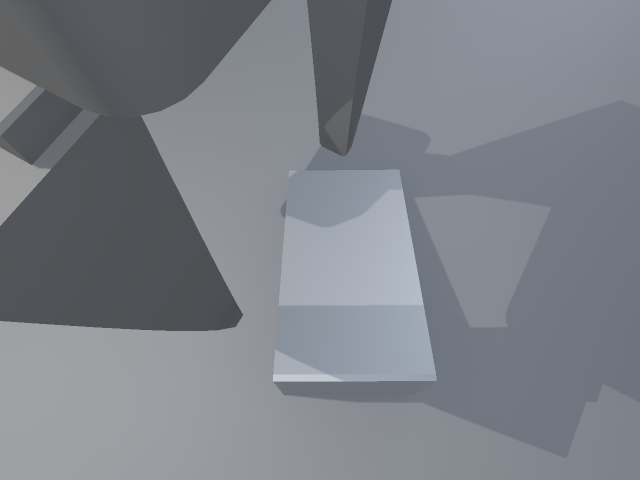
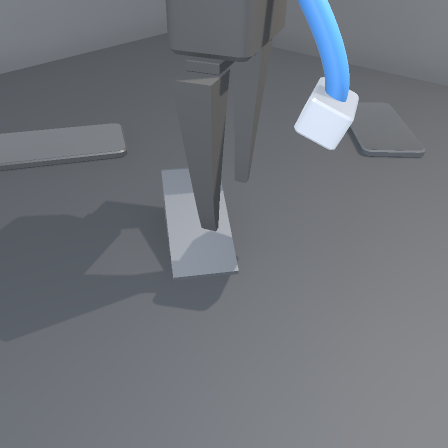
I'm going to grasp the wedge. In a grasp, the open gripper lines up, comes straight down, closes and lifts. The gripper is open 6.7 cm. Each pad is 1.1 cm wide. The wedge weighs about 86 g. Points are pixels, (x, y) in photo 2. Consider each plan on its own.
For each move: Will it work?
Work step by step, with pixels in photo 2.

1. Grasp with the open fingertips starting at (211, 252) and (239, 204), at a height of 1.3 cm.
Way in: clear.
The fingers overlap it by 1.0 cm from their tips.
They meet a corner or a slope.
That's too steep for friction to hold.
Answer: No.

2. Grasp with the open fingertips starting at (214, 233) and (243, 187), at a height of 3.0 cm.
Way in: clear.
Between the pads: nothing. They close 0.7 cm short of it.
Answer: No.
